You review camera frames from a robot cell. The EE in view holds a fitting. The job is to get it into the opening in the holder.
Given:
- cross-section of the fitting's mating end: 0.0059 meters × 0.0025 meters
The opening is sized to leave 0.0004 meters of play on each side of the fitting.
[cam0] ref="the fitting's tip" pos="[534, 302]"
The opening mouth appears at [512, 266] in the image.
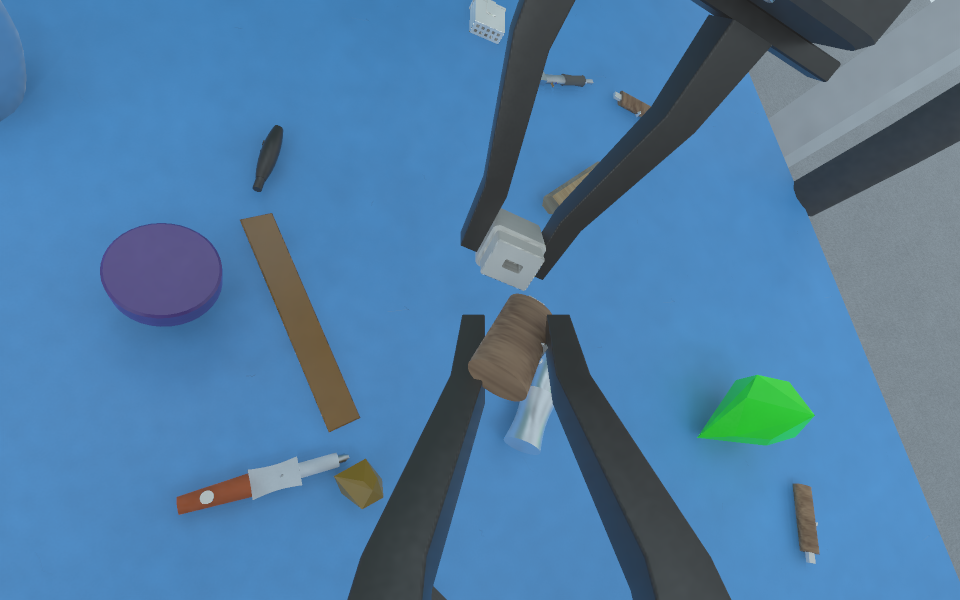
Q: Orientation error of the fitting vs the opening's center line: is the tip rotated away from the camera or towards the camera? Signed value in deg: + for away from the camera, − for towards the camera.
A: +14
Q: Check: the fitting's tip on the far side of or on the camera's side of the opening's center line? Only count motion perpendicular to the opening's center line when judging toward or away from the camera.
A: Far side
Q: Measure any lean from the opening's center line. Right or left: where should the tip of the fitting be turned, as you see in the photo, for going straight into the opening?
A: left
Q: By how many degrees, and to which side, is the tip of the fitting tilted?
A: 15° to the right
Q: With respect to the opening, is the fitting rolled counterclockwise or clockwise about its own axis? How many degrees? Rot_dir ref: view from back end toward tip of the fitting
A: 0°
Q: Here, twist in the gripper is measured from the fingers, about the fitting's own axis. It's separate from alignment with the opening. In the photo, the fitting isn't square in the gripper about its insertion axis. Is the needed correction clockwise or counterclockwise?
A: Counterclockwise
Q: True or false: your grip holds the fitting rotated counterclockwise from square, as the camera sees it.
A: False
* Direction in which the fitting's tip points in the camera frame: [0.28, -0.38, 0.88]
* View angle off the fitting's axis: 25°
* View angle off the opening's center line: 30°
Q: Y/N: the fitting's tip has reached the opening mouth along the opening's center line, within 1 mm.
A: No
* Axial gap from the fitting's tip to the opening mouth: 11 mm
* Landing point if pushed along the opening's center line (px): [531, 283]
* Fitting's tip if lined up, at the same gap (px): [515, 284]
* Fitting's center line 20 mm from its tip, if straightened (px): [543, 341]
